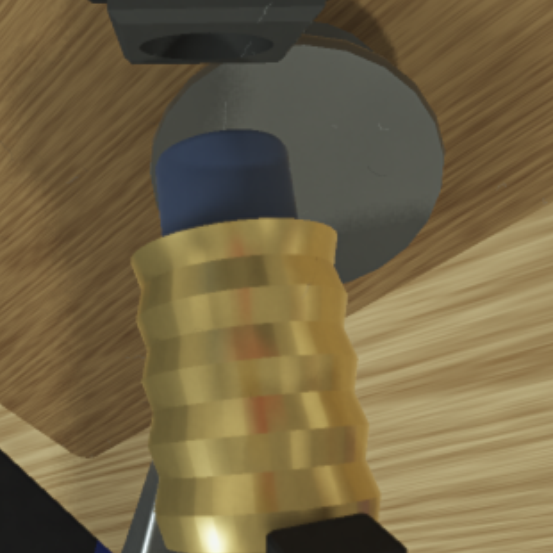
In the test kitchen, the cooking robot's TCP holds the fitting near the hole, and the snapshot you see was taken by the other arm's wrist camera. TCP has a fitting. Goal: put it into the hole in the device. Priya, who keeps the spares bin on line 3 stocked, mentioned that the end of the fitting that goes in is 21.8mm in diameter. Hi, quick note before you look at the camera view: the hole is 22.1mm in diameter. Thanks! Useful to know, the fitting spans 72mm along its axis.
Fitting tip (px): (220, 157)
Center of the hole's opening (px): (205, 47)
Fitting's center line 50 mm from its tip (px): (260, 471)
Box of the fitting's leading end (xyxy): [158, 129, 283, 180]
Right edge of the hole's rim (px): (273, 45)
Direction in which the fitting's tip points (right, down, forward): [-0.09, -0.96, 0.26]
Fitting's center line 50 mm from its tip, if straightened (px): (218, 450)
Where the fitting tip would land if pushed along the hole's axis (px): (220, 44)

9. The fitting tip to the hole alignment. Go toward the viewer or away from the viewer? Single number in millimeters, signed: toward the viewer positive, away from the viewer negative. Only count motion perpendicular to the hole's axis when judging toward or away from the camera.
-1.7

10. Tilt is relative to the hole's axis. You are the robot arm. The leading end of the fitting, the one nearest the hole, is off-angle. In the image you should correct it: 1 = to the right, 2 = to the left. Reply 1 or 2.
1

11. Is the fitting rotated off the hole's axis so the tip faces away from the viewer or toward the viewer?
Away
